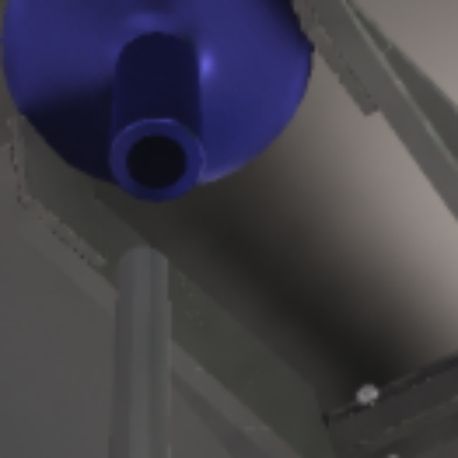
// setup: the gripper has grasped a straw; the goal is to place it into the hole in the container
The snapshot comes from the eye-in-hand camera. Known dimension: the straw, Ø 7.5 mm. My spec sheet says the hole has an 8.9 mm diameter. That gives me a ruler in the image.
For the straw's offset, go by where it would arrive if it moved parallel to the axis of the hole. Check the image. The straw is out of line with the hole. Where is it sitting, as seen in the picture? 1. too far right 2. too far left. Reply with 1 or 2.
2
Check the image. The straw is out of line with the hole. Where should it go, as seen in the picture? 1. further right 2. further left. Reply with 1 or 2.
1
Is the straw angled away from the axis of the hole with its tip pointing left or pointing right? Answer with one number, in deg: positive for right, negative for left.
0
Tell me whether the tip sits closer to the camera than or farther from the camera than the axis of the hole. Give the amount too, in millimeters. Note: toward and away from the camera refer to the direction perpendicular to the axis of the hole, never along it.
Farther, 16 mm
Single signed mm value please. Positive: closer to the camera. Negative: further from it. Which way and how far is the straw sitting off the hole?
-16
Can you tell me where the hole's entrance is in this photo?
(156, 162)
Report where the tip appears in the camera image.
(143, 267)
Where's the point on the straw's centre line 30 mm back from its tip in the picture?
(140, 399)
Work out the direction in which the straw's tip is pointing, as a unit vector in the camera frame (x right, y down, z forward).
[0.02, -0.52, 0.85]
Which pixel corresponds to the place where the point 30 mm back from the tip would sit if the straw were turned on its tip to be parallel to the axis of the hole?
(140, 399)
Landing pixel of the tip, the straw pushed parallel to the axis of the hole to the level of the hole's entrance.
(143, 258)
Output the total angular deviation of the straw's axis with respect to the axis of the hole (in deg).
0°
